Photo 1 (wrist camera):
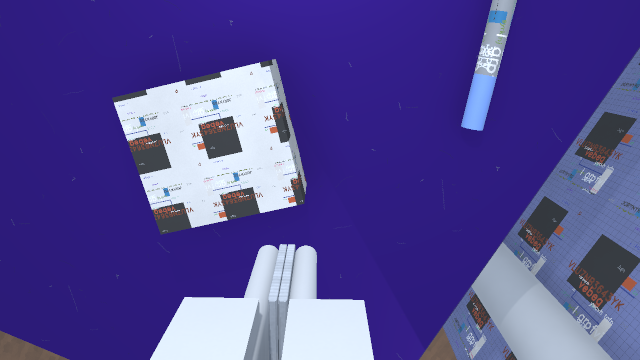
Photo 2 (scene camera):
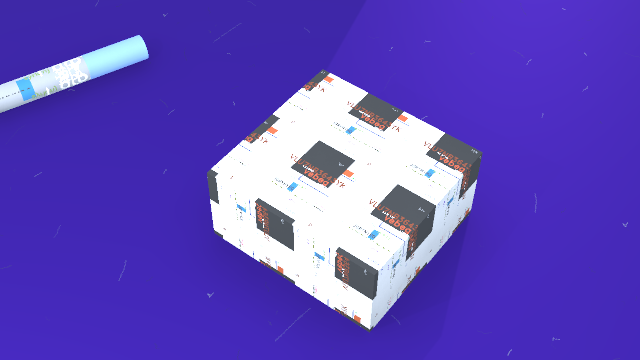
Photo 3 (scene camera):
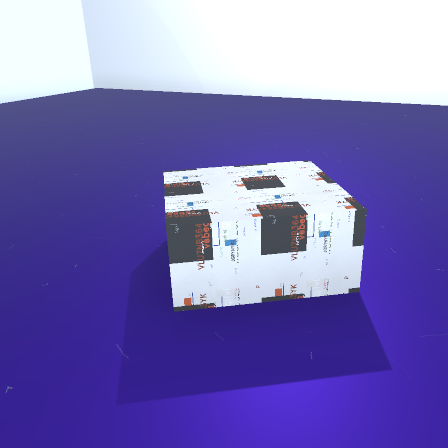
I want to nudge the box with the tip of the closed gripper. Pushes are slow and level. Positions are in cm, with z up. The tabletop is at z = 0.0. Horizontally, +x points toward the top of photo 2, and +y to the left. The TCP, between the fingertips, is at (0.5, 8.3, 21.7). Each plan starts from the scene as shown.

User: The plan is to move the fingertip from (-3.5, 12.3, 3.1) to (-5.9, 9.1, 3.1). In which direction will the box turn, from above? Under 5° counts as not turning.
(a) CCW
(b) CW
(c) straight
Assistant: a

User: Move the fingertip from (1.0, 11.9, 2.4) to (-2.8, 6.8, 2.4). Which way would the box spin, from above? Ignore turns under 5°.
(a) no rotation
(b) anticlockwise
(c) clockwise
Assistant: a
